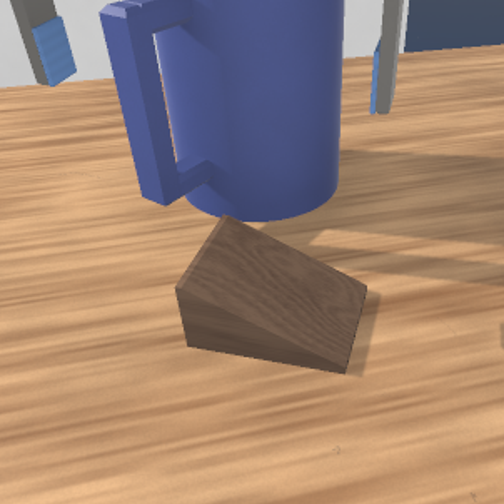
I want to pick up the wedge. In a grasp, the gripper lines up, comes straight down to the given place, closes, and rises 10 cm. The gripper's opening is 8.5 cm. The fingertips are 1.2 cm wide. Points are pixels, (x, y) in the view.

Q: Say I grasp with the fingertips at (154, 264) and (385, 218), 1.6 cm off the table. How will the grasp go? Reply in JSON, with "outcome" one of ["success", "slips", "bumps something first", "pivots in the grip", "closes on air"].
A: {"outcome": "slips"}
